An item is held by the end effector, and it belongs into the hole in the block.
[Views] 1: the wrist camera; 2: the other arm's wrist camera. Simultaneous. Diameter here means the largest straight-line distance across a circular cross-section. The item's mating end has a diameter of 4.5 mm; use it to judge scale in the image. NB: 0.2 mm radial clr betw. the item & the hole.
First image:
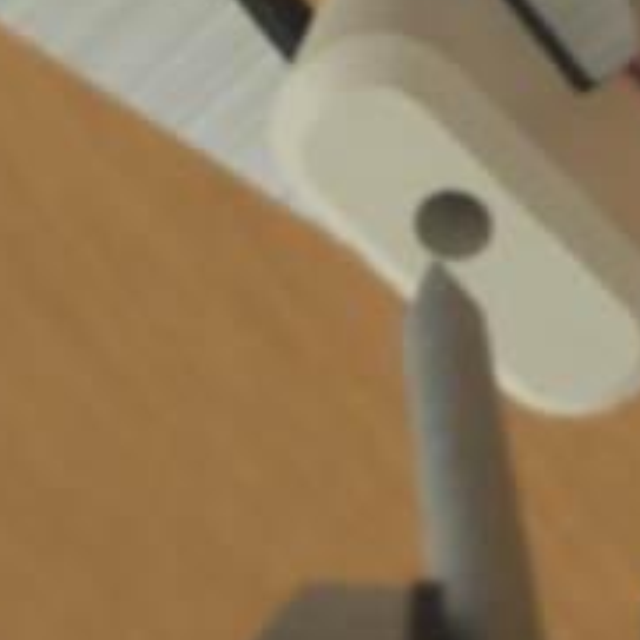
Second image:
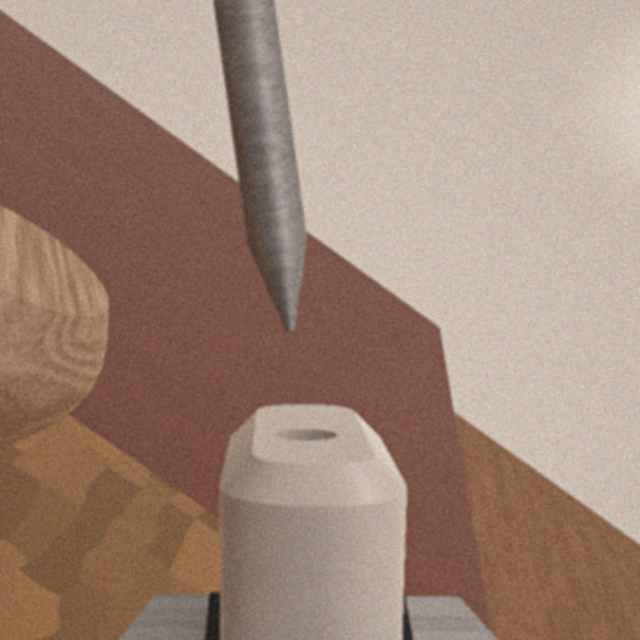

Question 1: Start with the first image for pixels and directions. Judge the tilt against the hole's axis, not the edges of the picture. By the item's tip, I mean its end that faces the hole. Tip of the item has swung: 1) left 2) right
1
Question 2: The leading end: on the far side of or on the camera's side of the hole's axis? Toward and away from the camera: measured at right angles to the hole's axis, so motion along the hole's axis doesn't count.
Camera's side
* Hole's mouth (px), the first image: (453, 225)
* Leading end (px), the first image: (435, 263)
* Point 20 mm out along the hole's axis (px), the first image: (404, 408)
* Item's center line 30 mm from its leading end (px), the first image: (487, 610)
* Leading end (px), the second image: (289, 331)
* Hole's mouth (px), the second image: (306, 434)
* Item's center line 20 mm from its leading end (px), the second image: (252, 63)
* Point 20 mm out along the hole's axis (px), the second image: (309, 169)
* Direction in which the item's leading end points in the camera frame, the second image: [0.14, 0.99, 0.05]
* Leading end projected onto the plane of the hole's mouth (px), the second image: (289, 437)
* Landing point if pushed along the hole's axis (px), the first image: (453, 196)
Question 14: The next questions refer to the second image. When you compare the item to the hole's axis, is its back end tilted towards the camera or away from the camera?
Away
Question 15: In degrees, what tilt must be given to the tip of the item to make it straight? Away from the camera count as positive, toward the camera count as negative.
+9°
